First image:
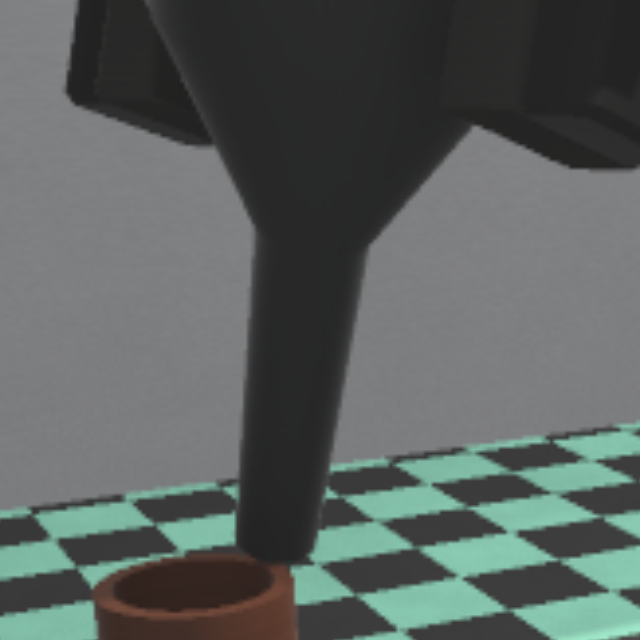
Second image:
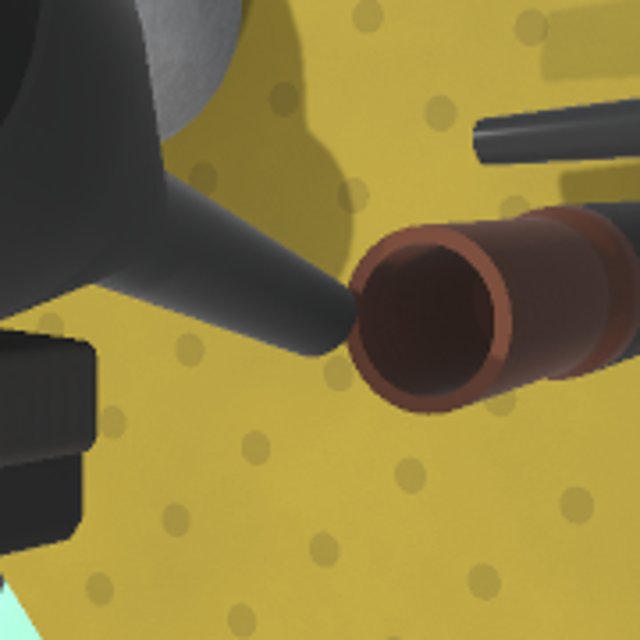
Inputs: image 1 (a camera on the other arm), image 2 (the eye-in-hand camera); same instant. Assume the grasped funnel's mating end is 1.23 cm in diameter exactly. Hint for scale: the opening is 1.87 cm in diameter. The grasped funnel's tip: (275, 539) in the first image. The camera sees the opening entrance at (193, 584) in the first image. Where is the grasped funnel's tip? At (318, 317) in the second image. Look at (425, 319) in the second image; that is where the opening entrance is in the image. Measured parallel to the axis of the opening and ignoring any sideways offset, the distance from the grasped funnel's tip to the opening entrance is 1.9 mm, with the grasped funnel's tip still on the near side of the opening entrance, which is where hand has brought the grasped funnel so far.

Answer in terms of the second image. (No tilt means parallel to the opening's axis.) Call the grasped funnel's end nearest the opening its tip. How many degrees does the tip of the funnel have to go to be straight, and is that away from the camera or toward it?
11°, toward the camera

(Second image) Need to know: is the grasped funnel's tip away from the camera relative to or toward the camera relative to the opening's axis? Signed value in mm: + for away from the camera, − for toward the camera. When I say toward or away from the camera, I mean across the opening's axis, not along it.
13.3

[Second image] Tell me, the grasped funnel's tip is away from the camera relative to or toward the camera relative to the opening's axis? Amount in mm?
Away, 13.3 mm

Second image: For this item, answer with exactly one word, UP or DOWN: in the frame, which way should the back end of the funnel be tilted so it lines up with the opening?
DOWN

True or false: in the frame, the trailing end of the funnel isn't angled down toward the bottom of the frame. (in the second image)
True

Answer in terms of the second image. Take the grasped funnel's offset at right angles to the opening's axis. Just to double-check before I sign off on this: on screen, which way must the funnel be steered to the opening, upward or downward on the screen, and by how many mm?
Downward, 2.8 mm

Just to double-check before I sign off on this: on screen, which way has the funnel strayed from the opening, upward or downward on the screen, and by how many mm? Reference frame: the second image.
Upward, 2.8 mm

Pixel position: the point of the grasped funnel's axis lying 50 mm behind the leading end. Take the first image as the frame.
(323, 143)

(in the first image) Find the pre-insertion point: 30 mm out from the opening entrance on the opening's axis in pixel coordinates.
(168, 322)

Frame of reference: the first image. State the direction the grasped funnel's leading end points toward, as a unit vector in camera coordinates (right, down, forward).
[-0.19, 0.75, 0.63]

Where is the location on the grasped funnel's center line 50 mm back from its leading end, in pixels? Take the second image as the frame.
(28, 177)

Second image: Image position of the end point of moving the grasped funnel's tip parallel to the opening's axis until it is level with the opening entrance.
(328, 315)

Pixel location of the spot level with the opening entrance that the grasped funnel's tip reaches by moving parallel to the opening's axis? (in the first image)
(276, 554)

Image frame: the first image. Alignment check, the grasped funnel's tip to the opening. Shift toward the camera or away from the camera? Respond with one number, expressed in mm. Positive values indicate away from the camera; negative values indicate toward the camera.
-9.2

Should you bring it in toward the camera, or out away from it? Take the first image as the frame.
In toward the camera
